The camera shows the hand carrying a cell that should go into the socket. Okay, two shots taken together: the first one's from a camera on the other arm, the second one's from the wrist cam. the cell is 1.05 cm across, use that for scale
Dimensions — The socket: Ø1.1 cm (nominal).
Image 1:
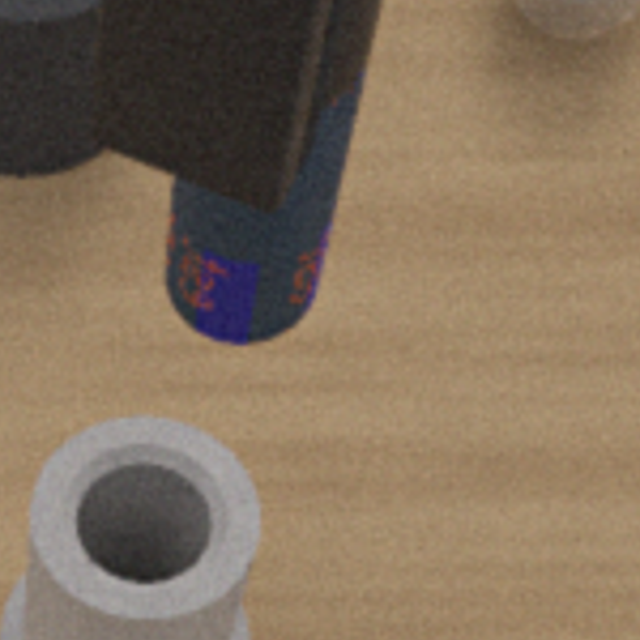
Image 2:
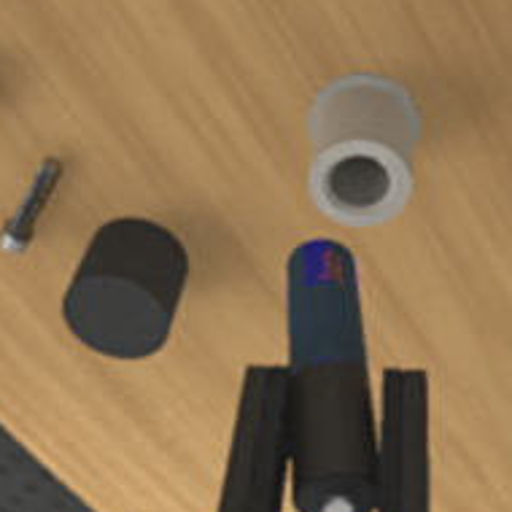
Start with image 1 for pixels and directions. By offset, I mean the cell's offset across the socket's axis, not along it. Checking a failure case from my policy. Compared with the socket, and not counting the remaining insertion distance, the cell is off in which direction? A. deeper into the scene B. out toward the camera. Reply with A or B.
A
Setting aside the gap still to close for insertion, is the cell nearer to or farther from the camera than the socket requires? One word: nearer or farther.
farther
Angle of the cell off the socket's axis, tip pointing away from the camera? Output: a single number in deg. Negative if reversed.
+6.8
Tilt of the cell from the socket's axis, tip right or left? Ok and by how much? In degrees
right, 1.7°
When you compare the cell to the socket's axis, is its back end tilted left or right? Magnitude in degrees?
left, 1.7°
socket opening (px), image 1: [145, 515]
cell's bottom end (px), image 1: [241, 277]
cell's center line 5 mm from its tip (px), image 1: [247, 238]
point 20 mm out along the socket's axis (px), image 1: [168, 372]
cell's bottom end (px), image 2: [320, 264]
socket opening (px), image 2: [359, 185]
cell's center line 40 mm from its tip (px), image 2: [336, 473]
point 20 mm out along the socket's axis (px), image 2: [354, 252]
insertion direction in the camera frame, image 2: [0.10, -0.52, 0.85]
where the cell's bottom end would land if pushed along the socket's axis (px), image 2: [331, 173]
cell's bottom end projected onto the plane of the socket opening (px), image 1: [199, 480]
